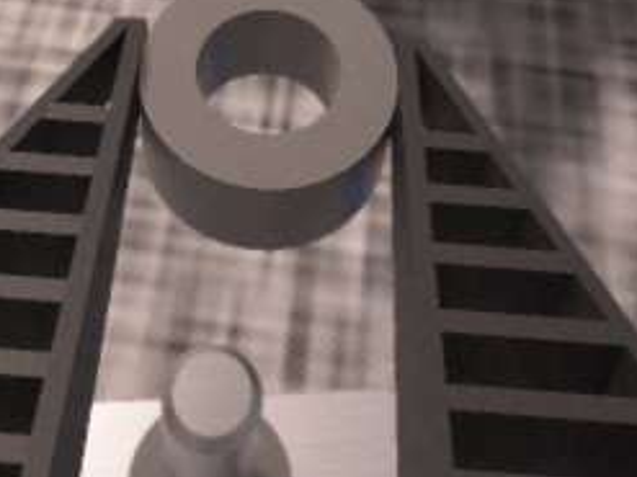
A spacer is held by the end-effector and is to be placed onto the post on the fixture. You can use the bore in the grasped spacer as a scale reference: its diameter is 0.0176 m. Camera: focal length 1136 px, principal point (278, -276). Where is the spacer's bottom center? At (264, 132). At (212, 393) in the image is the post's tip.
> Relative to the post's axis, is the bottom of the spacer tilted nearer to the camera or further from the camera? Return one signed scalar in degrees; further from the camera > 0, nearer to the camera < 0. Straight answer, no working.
0

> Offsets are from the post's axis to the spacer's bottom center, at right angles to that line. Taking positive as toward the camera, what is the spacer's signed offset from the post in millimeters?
-2.1 mm
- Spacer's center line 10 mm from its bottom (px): (267, 86)
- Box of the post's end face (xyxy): [173, 351, 251, 436]
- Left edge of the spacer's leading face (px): (142, 127)
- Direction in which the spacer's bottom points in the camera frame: [-0.05, 0.79, 0.61]
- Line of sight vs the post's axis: 22°
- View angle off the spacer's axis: 33°
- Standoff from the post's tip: 72.9 mm
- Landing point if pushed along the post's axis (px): (246, 380)
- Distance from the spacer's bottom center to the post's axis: 6.0 mm
